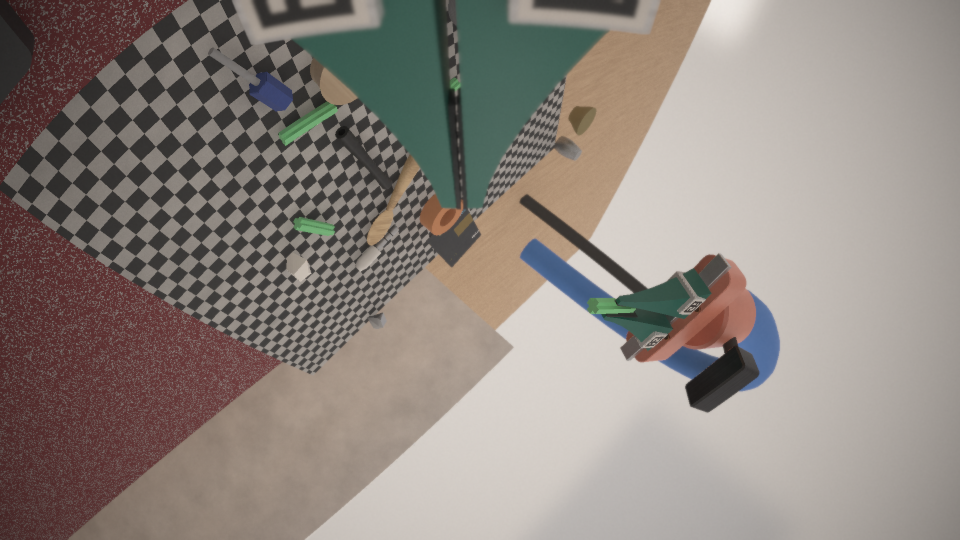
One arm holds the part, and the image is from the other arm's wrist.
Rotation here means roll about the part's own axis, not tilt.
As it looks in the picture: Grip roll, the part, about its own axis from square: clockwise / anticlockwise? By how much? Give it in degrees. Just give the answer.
Anticlockwise, 6 degrees

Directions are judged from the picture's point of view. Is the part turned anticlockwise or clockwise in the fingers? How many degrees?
Anticlockwise, 6 degrees

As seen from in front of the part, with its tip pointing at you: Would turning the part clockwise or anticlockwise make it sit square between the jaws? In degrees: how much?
Clockwise, 6 degrees

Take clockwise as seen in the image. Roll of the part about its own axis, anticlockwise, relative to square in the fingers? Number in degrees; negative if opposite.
6
